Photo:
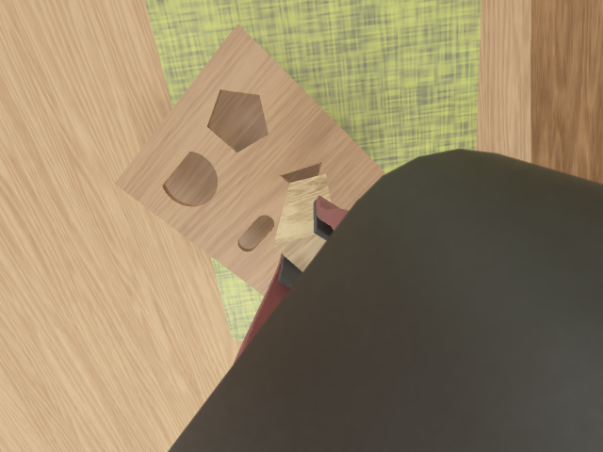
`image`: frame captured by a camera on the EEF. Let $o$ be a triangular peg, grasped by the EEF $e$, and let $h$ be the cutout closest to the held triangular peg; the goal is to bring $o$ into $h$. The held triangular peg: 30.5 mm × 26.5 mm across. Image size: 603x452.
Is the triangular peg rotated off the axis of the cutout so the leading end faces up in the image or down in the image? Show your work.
Leading end at (310, 188)
50 mm back along its center line: (310, 208)
If it were straight, that would be at (314, 203)
The difference has a component of 5.0 px down in the image
At about 1.42 px/mm, that's 5.0 / 1.42 = 3.5 mm
Its tail end leans asin(3.5 / 50) = 4° that way, so its leading end points up in the image
Final answer: up
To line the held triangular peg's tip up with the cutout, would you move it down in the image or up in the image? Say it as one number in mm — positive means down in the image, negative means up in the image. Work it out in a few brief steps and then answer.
Leading end at (310, 188), cutout at (304, 180)
Gap along the axis ≈ 24.9 mm
Pushed straight in, it lands at (309, 182)
Its miss has a component of 2.1 px down in the image
Scale that way ≈ 1.09 px/mm
Offset = 2.1 / 1.09 = 1.9 mm
Final answer: -1.9
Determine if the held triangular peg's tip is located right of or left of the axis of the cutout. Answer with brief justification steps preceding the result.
Leading end at (310, 188), cutout at (304, 180)
Gap along the axis ≈ 24.9 mm
Pushed straight in, it lands at (309, 182)
Its miss has a component of 4.3 px right
Scale that way ≈ 1.1 px/mm
Offset = 4.3 / 1.1 = 3.9 mm
Final answer: right
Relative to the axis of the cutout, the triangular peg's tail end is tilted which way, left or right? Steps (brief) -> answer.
Leading end at (310, 188)
50 mm back along its center line: (310, 208)
If it were straight, that would be at (314, 203)
The difference has a component of 4.2 px left
At about 1.47 px/mm, that's 4.2 / 1.47 = 2.9 mm
Its tail end leans asin(2.9 / 50) = 3° that way, so its leading end points right
Final answer: left
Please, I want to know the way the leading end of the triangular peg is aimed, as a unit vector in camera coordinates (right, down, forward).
[0.00, -0.37, 0.93]
